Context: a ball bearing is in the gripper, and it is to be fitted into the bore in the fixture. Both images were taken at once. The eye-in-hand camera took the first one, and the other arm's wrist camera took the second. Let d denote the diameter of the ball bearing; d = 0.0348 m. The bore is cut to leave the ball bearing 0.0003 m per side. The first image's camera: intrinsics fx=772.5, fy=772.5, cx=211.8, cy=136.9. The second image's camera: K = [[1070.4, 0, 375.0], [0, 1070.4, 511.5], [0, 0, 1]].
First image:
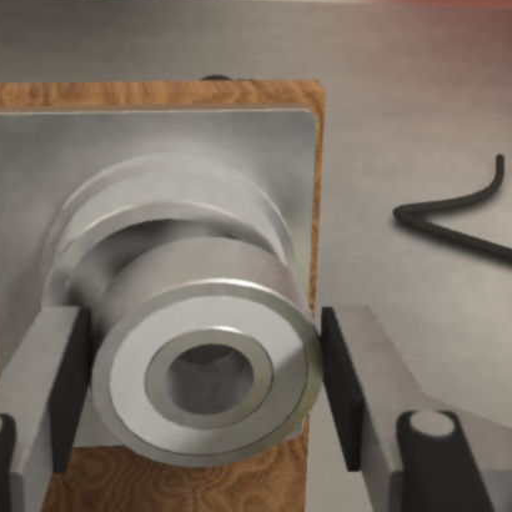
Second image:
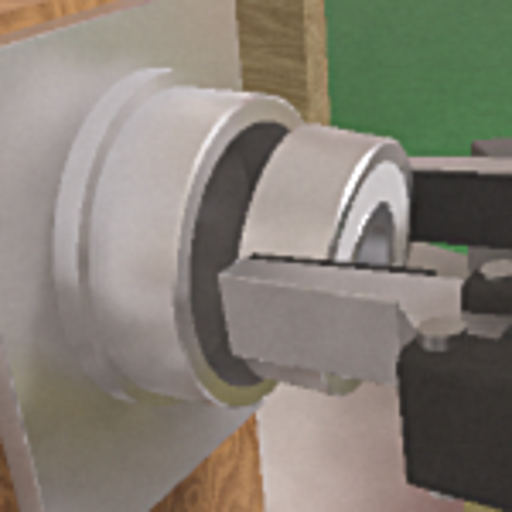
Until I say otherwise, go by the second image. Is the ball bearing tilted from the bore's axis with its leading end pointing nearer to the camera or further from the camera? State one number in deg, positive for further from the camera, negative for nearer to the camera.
-5
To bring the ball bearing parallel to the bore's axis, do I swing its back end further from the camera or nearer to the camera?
nearer
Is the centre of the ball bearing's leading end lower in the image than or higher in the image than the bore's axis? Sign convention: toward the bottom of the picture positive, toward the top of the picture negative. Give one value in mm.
-1
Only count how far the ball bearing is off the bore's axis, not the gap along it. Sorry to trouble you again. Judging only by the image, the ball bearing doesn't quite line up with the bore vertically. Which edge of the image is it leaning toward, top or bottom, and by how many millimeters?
Top, 1 mm
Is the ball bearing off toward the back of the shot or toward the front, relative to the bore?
Toward the back
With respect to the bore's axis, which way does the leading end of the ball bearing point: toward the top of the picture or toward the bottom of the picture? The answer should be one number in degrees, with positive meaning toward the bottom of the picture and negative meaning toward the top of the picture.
-4
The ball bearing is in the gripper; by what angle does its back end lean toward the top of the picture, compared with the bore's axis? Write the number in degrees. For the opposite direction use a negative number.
-4
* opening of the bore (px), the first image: (169, 318)
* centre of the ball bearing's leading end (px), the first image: (202, 330)
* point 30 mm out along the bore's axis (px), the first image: (169, 446)
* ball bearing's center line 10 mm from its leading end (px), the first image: (208, 372)
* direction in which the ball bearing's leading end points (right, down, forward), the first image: [-0.10, -0.40, 0.91]
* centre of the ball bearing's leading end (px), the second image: (292, 255)
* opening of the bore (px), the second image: (261, 258)
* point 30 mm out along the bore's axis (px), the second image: (470, 291)
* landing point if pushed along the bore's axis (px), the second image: (280, 253)
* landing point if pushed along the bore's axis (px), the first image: (201, 323)
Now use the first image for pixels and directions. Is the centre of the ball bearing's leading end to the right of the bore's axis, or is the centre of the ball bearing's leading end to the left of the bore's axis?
right
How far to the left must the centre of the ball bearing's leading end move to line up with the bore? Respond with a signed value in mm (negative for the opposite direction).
+5
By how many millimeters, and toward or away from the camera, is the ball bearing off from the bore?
1 mm away from the camera.
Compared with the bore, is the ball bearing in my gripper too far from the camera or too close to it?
It's too far from the camera.
